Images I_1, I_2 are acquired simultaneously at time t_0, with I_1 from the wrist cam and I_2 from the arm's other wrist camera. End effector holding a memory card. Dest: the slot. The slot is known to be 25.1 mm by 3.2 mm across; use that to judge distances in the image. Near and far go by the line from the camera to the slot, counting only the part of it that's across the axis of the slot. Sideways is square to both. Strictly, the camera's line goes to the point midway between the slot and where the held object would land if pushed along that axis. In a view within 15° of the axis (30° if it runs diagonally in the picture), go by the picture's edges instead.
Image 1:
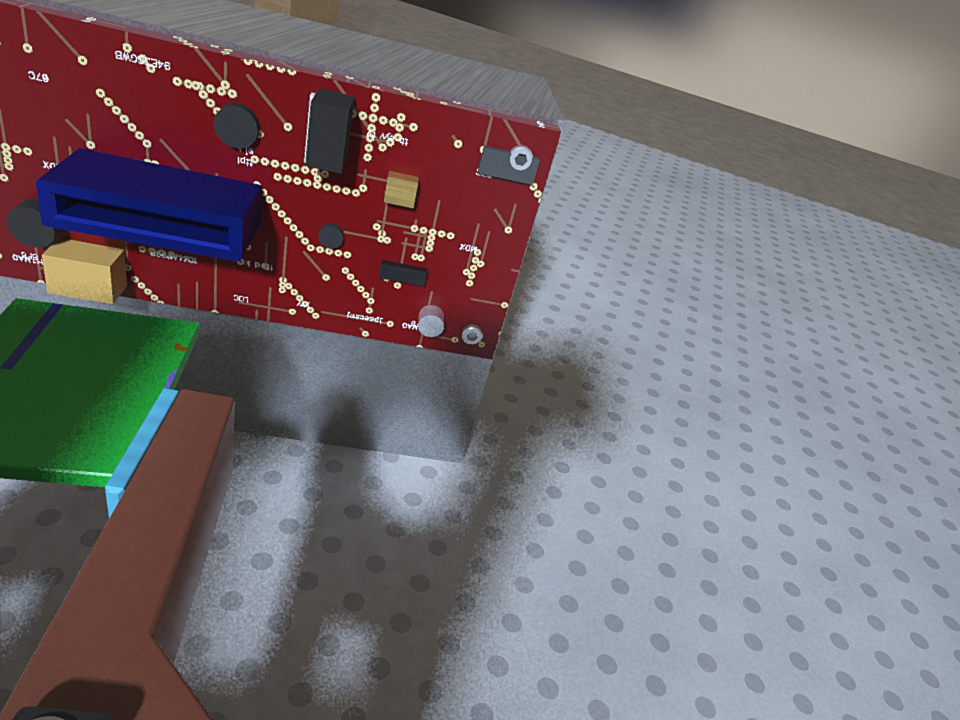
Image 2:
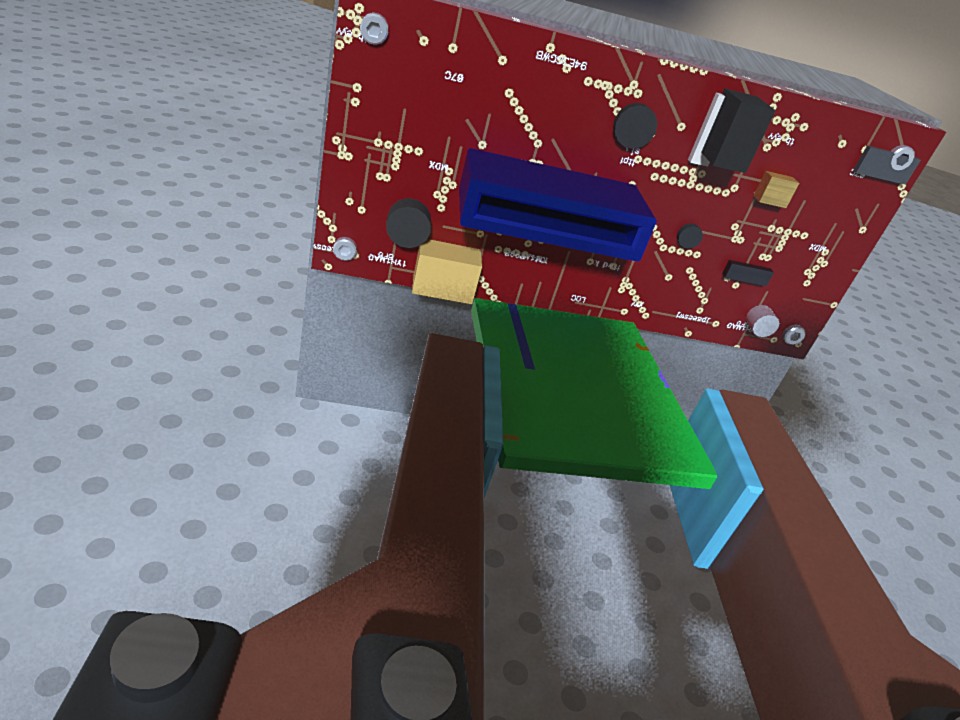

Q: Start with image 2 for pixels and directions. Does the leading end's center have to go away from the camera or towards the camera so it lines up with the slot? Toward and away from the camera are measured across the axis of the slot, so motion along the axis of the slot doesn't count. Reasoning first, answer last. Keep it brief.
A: Image 2: leading end at x=553, y=316, slot at x=559, y=222
Image 1: leading end at x=110, y=316, slot at x=142, y=222
Let g be the gap along the axis, d the offset away from image 2's camera, and s the offset to the right in image 2
s ≈ -4.3 mm
In image 2 it looks 12.3 mm out along the axis: 0.44 g + 0.9 d + 0.04 s = 12.3
In image 1 it looks 4.8 mm across the axis (right is positive): 0.91 d + 0.42 s = 4.8
Solving: g = 13.5 mm, d = 7.3 mm
Final answer: towards
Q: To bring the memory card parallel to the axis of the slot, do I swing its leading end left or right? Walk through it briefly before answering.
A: Leading end at x=553, y=316
30 mm back along its center line: x=607, y=460
If it were straight, that would be at x=589, y=464
The difference has a component of 18.9 px right
At about 9.4 px/mm, that's 18.9 / 9.4 = 2.0 mm
Its tail end leans asin(2.0 / 30) = 4° that way, so its leading end points left
Final answer: right
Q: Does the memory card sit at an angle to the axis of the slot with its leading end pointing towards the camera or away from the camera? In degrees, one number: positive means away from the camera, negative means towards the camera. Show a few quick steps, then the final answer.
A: If it were straight, the memory card would be seen about 33° from end-on
It's seen about 33° from end-on
Its tail end leans 33 - 33 = 0°
Final answer: 0
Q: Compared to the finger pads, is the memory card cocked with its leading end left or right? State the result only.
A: left
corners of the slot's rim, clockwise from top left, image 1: x=53, y=195, x=227, y=229, x=227, y=247, x=55, y=215
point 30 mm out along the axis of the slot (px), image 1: x=49, y=330
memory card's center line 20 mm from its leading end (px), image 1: x=53, y=402
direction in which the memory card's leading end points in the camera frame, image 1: [-0.10, -0.57, 0.82]
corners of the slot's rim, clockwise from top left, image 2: x=481, y=195, x=639, y=229, x=632, y=247, x=476, y=215
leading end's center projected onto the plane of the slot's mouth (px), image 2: x=543, y=270
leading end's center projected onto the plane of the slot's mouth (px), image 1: x=145, y=270
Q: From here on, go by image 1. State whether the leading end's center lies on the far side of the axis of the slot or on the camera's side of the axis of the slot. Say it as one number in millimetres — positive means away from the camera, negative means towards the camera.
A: 7.2
